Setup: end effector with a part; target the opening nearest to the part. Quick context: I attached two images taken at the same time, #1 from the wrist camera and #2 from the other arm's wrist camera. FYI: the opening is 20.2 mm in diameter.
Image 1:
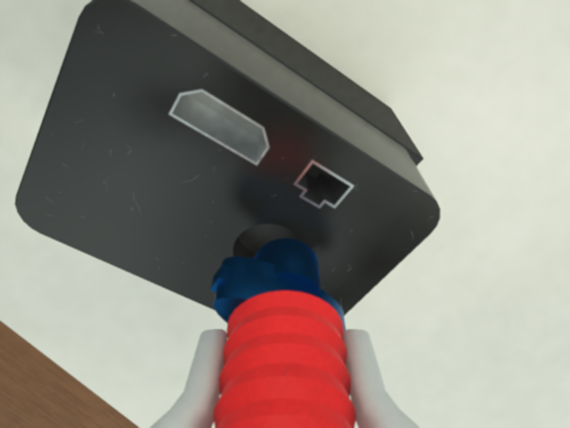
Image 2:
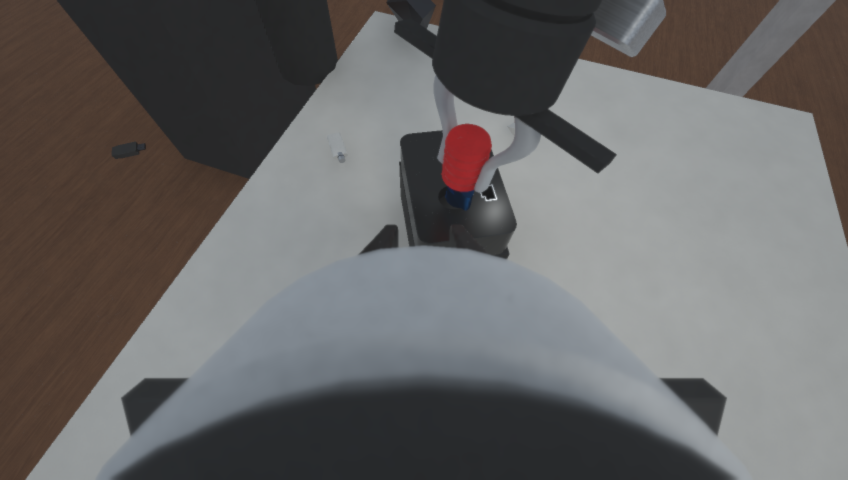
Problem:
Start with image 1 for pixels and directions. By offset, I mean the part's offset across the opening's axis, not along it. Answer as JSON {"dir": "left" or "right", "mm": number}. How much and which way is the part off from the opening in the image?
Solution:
{"dir": "right", "mm": 4.9}
